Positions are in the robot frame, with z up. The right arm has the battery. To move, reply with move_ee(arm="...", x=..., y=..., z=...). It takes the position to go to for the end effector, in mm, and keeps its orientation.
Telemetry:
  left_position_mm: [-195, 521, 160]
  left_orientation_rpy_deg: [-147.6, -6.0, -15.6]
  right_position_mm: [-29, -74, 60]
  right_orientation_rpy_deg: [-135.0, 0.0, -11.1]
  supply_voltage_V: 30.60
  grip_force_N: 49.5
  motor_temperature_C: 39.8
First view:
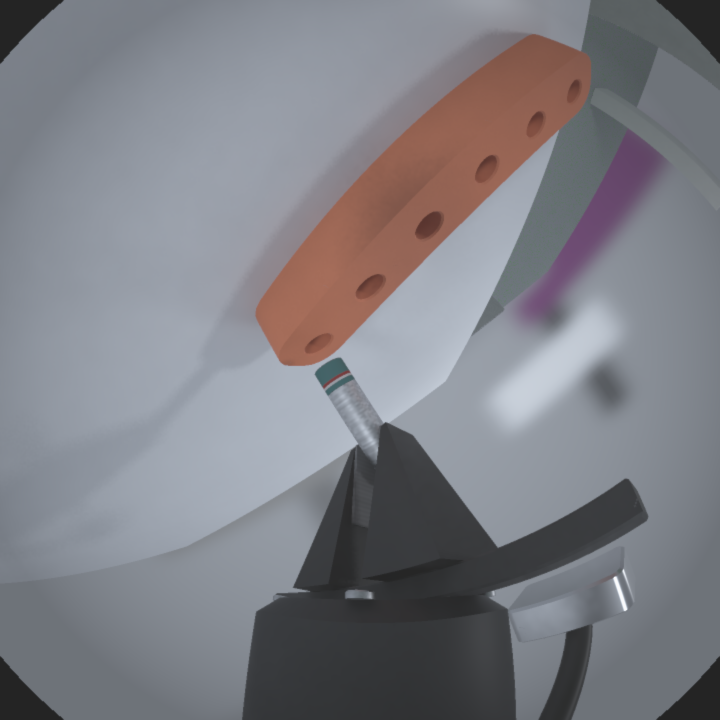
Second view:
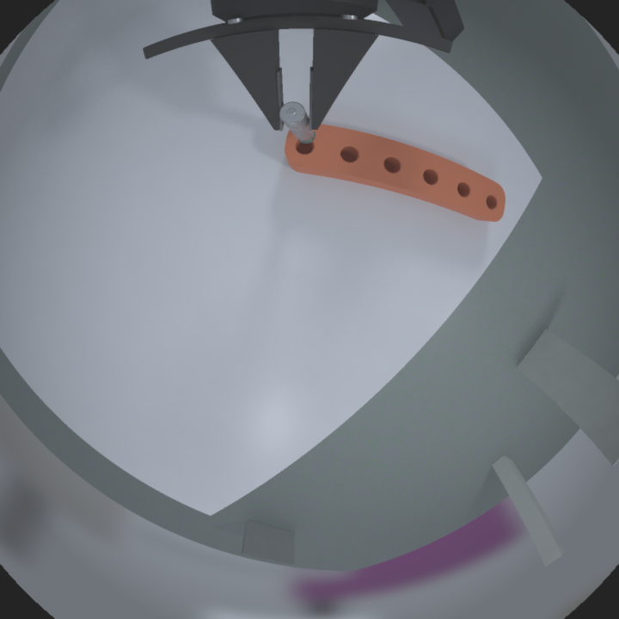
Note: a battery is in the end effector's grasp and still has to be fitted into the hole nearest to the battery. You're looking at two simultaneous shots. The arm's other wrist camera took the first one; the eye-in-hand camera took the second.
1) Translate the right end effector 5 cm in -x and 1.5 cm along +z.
move_ee(arm="right", x=-79, y=-74, z=75)
